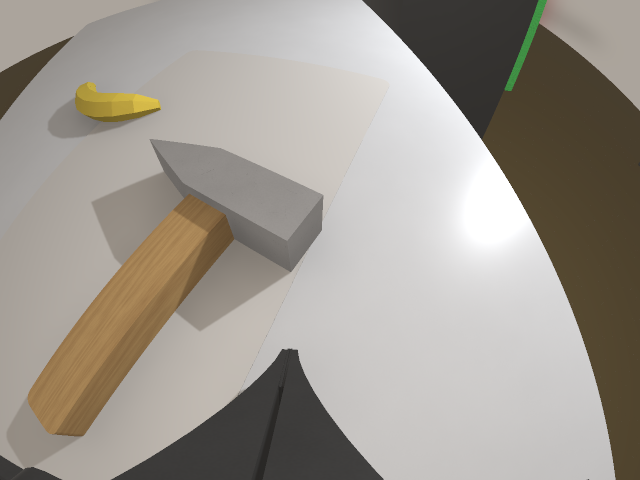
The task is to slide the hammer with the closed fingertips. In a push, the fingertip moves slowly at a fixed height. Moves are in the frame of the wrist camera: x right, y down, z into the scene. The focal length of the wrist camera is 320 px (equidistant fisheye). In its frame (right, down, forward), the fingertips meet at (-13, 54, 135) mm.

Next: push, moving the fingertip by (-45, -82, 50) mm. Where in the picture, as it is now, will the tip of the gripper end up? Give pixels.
(223, 193)

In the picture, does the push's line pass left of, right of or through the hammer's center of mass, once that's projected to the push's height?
Through it

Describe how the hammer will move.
It slides along with almost no turn.
